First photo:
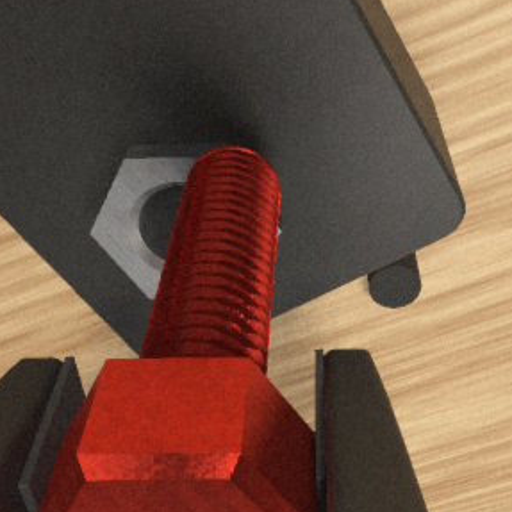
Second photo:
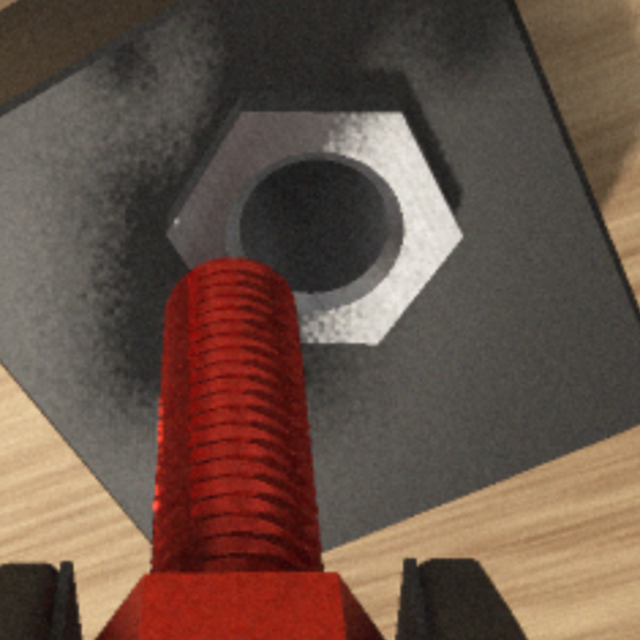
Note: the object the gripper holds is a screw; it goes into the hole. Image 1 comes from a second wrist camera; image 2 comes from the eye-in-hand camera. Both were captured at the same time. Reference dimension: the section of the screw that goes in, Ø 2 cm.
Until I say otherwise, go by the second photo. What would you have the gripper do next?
Move the screw 12.6 mm right and 11.2 mm toward the camera. Then push it straight in.
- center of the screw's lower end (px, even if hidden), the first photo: [234, 185]
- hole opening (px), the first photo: [185, 232]
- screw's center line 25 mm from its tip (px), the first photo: [222, 253]
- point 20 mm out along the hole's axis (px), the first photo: [173, 286]
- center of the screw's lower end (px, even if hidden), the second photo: [231, 312]
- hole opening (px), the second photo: [314, 235]
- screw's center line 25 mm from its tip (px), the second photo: [233, 413]
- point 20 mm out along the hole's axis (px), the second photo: [323, 310]
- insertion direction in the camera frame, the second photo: [-0.01, -0.63, 0.78]
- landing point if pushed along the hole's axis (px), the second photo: [231, 308]
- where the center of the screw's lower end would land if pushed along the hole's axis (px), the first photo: [234, 183]
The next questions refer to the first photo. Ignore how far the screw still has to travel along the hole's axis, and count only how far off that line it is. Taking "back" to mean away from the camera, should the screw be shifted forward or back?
back
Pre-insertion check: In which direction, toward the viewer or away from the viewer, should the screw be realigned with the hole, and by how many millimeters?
Away from the viewer, 14.8 mm
